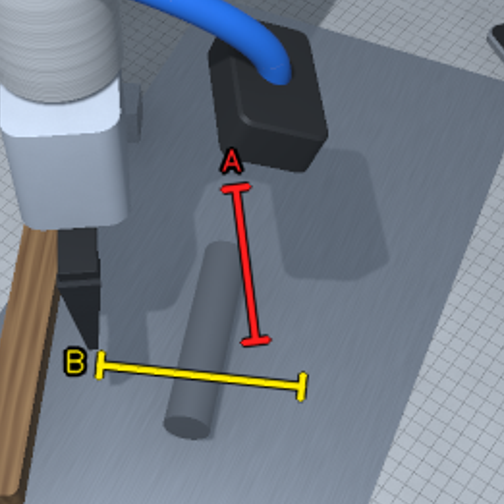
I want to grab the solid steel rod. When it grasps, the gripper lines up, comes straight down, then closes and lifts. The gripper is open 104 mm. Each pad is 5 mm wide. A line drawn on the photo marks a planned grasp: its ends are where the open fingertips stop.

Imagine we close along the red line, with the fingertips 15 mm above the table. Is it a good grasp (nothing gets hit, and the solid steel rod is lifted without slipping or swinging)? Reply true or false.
false
